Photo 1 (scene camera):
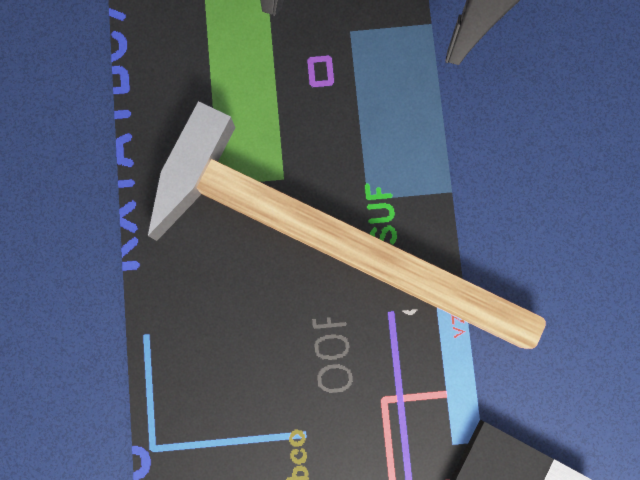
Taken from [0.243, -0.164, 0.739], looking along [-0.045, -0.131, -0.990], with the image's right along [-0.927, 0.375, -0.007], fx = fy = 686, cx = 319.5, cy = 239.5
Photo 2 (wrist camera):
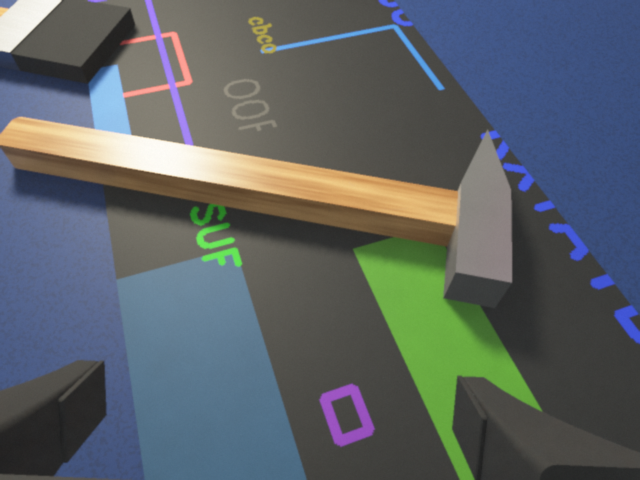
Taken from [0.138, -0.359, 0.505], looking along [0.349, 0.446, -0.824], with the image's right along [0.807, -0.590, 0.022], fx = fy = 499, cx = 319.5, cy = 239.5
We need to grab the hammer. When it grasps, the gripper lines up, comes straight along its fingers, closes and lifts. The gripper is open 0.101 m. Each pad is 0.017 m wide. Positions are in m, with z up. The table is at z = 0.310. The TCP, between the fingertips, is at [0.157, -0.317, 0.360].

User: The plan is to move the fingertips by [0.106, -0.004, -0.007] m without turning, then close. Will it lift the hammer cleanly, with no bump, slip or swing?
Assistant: No.
